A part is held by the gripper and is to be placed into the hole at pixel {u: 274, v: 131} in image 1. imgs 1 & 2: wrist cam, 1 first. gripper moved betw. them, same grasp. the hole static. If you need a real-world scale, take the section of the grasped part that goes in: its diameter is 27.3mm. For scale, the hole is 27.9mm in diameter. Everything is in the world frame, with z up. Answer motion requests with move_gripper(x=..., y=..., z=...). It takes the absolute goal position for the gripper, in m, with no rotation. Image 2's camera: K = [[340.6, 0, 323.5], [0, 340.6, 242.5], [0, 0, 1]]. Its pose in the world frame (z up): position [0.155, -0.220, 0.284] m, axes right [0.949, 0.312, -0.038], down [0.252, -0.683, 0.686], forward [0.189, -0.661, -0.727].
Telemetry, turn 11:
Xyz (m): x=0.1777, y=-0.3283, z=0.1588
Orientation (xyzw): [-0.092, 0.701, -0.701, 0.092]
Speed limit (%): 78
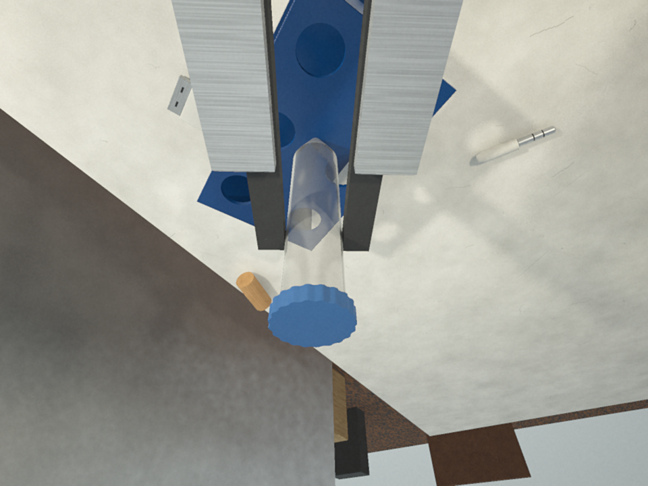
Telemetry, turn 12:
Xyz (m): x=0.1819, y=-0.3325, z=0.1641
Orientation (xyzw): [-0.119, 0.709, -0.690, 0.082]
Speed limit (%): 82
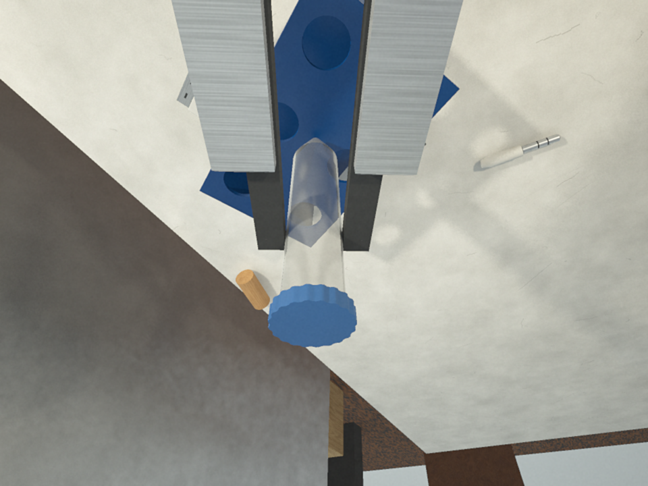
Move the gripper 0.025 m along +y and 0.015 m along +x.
move_gripper(x=0.1969, y=-0.3075, z=0.1641)

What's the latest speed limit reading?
82%

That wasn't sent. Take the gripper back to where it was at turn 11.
move_gripper(x=0.1777, y=-0.3283, z=0.1588)
